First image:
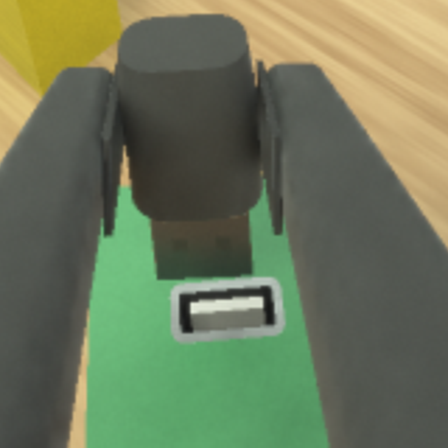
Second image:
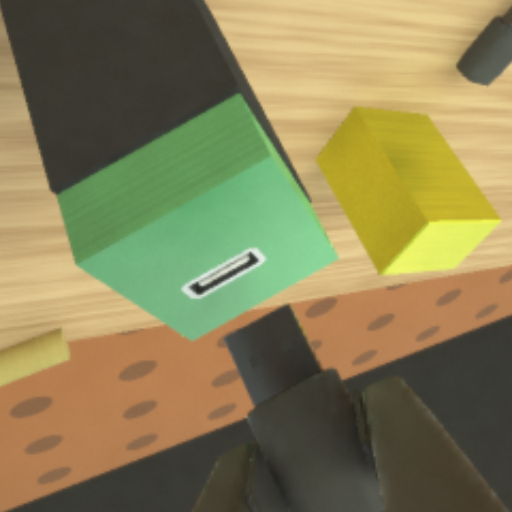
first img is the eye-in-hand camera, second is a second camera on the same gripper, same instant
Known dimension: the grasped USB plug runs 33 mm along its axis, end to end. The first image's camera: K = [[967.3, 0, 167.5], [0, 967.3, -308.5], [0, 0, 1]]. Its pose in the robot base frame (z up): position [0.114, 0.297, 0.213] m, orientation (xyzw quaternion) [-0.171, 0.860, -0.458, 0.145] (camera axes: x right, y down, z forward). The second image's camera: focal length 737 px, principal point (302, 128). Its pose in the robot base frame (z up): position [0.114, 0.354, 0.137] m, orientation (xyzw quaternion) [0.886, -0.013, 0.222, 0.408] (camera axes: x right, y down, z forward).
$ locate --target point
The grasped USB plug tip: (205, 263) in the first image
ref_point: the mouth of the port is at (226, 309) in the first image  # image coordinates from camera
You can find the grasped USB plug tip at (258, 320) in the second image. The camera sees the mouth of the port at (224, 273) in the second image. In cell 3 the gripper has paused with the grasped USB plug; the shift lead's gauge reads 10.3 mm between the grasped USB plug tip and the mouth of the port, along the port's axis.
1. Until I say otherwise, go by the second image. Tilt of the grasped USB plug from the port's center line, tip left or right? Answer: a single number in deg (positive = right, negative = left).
-2.3
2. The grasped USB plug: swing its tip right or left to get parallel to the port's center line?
Right
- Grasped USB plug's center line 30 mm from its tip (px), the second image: (343, 502)
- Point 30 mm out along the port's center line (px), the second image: (293, 440)
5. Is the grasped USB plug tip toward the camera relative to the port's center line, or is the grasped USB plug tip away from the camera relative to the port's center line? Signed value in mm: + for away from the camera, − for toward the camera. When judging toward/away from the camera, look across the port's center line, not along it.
0.3
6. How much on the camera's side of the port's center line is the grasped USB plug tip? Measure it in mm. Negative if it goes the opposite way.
-0.3
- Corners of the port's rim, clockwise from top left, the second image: (187, 286), (250, 251), (260, 261), (198, 295)
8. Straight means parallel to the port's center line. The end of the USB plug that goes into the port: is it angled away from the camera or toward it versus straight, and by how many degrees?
Toward the camera, 14.7°
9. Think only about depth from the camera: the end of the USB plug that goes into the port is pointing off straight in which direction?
Toward the camera
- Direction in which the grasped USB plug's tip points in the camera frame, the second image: [-0.45, -0.82, 0.34]
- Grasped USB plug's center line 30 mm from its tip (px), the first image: (184, 64)
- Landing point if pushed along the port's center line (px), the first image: (210, 304)
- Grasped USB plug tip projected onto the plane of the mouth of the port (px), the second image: (235, 269)
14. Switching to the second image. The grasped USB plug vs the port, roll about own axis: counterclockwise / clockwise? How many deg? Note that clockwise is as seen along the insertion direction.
Clockwise, 1.9°
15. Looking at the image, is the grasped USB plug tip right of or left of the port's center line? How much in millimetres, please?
Right, 2.1 mm
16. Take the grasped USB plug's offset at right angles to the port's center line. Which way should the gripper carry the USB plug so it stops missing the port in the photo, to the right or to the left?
It should carry it to the left.
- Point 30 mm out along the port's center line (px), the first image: (210, 178)
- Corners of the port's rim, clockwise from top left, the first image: (178, 293), (271, 285), (276, 325), (180, 333)
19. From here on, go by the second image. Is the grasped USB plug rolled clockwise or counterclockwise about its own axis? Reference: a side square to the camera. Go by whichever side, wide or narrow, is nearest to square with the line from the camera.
Counterclockwise
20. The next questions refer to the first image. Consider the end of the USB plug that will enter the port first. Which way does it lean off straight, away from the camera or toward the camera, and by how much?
Toward the camera, 14.8°
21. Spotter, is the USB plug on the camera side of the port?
No
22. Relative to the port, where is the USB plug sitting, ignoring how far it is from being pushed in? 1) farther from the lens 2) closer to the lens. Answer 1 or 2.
1
